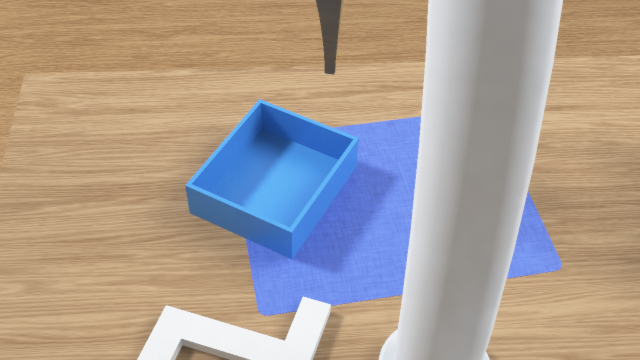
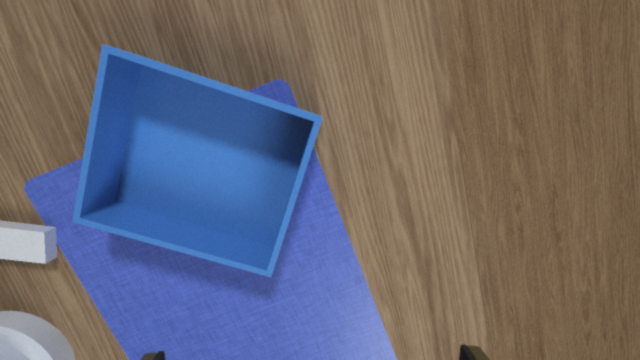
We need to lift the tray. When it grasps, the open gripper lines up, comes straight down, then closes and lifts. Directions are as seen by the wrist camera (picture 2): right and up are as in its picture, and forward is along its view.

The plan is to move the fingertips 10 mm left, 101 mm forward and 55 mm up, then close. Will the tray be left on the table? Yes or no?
No

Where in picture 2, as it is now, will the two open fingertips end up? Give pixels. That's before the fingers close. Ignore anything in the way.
(226, 189) and (377, 188)

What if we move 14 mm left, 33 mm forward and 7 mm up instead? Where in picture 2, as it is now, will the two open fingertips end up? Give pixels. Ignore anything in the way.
(169, 302) and (395, 298)
